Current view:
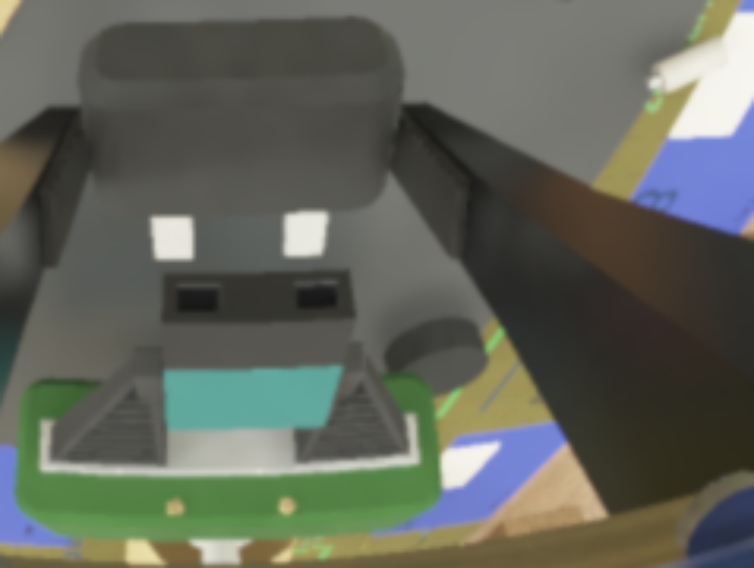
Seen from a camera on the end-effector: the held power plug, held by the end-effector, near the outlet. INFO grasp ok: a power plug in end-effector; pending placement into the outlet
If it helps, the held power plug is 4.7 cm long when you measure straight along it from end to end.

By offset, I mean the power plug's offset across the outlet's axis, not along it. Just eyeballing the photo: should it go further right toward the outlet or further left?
It should go further right.

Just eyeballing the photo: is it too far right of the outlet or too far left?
It's too far left.

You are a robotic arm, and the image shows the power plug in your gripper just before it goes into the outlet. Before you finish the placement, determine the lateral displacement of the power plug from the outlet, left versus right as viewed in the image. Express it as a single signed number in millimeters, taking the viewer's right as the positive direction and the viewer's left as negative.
-4.3 mm

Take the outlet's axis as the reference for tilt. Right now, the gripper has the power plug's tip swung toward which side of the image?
Right
